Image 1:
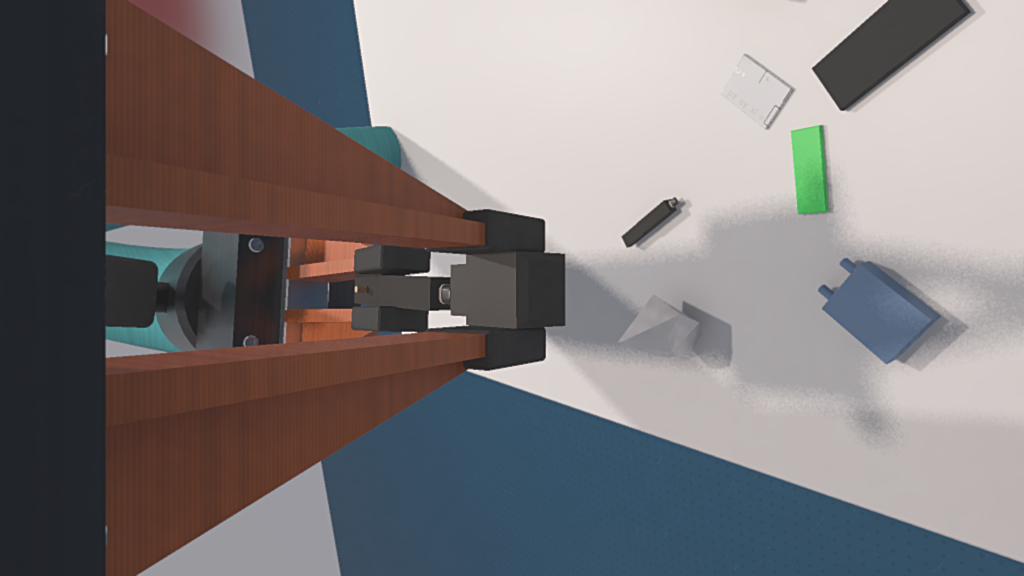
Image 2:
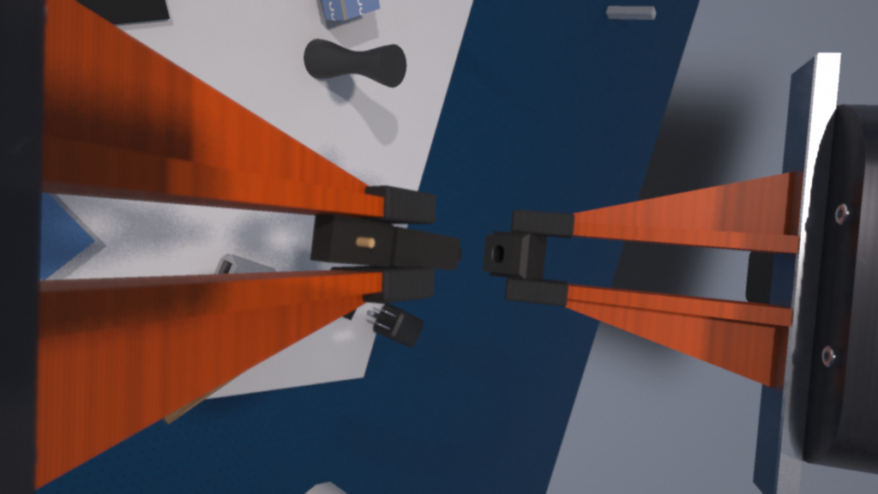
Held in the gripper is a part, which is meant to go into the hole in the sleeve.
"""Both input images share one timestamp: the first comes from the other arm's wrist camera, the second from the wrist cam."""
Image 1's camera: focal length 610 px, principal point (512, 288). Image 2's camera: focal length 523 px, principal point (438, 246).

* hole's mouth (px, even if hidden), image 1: (467, 290)
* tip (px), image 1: (454, 294)
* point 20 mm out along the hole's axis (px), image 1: (419, 290)
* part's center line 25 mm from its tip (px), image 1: (403, 291)
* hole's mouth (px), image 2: (498, 254)
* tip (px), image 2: (456, 254)
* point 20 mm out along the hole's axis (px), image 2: (465, 251)
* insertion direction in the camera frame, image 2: [0.50, 0.04, 0.86]
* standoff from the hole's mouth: 13.9 mm
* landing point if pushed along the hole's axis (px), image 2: (479, 255)
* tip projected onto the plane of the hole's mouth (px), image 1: (489, 294)
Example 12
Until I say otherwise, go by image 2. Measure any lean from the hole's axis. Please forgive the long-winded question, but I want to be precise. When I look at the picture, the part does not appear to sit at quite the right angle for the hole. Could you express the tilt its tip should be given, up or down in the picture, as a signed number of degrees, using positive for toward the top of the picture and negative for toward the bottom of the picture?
+2°
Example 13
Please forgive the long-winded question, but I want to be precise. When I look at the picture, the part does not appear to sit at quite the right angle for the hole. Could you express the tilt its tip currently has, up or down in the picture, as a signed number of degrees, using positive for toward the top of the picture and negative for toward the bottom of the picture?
-2°
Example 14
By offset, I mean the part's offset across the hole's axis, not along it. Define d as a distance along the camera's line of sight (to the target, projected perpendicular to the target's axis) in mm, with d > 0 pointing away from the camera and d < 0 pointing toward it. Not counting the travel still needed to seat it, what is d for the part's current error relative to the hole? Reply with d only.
5.7
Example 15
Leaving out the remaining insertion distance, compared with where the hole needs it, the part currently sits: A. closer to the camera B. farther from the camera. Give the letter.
B
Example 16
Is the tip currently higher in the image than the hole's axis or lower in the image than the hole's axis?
lower
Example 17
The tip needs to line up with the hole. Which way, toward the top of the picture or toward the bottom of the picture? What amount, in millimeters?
0.9 mm up
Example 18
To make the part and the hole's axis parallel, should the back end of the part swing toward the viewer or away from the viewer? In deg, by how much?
0°
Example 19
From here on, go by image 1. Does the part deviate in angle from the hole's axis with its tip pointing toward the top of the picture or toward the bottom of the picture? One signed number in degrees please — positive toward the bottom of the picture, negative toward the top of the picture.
2
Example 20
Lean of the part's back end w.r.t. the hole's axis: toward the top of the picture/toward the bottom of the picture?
up
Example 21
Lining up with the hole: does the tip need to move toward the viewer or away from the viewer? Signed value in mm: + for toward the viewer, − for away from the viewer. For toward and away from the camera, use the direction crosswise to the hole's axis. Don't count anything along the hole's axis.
5.7
